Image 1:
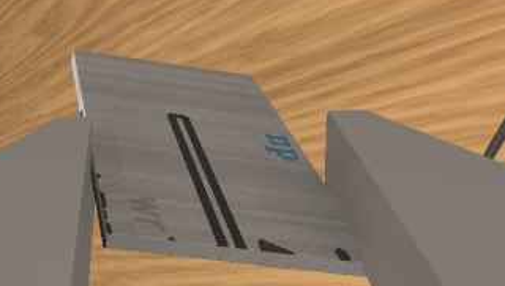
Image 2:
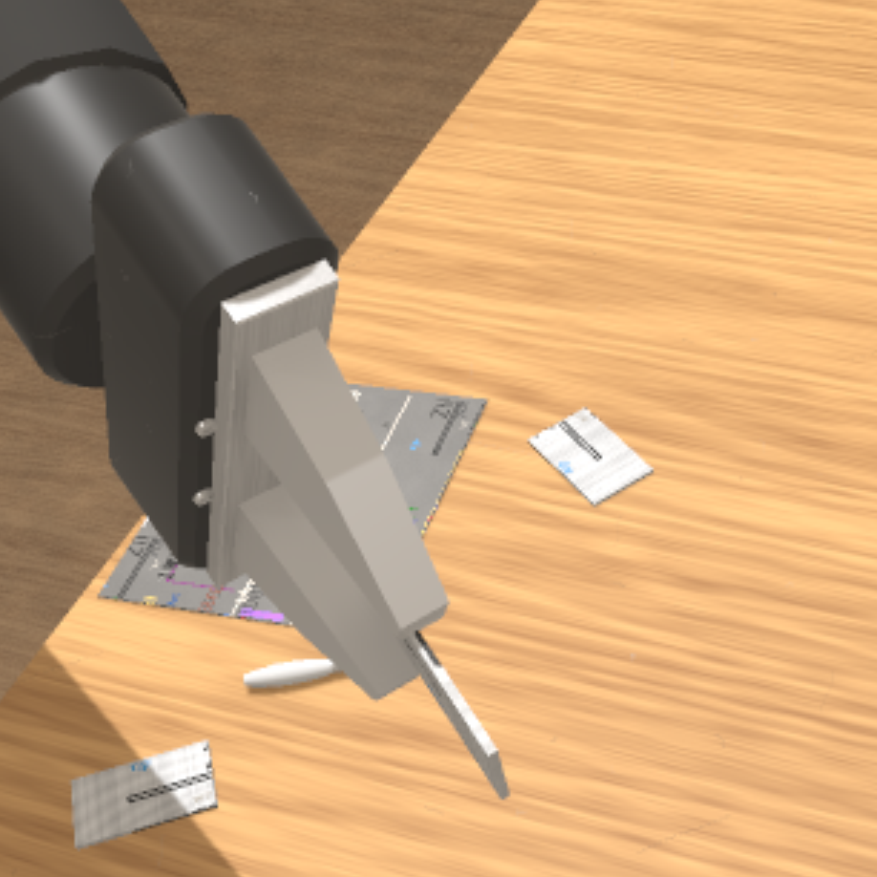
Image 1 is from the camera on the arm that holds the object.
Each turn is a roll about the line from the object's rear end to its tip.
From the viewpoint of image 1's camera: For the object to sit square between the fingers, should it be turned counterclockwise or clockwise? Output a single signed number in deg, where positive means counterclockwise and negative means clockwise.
14

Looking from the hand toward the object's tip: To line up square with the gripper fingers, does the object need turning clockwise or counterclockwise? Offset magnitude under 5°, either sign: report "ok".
counterclockwise

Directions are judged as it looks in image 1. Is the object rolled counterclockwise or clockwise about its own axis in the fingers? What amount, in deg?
clockwise, 14°

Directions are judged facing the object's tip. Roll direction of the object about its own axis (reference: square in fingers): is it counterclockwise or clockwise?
counterclockwise
